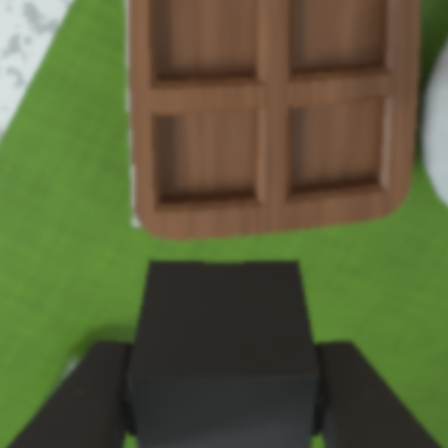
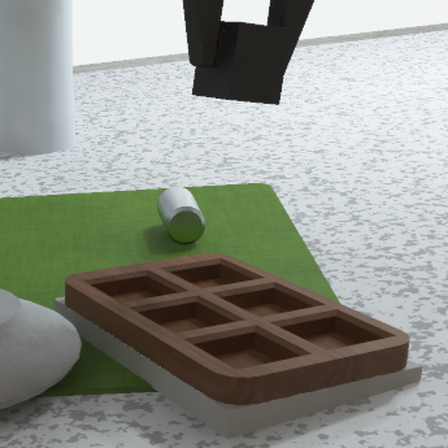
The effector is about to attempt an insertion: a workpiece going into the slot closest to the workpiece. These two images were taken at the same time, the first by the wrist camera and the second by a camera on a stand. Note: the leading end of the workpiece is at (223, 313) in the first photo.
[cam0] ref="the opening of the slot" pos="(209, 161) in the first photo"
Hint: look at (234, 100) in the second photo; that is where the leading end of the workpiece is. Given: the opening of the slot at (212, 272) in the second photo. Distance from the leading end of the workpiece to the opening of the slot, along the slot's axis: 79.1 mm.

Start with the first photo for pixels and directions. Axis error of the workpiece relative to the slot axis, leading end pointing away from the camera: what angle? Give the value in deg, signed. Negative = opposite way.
-1

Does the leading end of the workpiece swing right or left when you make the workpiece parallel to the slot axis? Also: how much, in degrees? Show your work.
Leading end at (223, 313)
30 mm back along its center line: (223, 423)
If it were straight, that would be at (253, 415)
The difference has a component of 30.4 px left
At about 6.38 px/mm, that's 30.4 / 6.38 = 4.8 mm
Its back end leans asin(4.8 / 30) = 9° that way, so its leading end points right
=> Left, 9°

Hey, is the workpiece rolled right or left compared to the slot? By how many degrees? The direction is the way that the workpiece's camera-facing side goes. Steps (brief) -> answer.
Across its leading end, its midline runs from (154, 312) to (293, 312)
Matched to the slot, that would run from (154, 312) to (293, 312)
So it's rolled about 0°
=> 0°
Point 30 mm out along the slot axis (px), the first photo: (224, 204)
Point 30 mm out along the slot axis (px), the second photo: (215, 209)
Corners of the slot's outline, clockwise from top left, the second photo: (165, 268), (220, 259), (259, 277), (203, 286)
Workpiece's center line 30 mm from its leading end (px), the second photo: (245, 30)
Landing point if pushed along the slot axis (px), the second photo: (225, 270)
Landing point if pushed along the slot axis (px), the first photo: (184, 163)
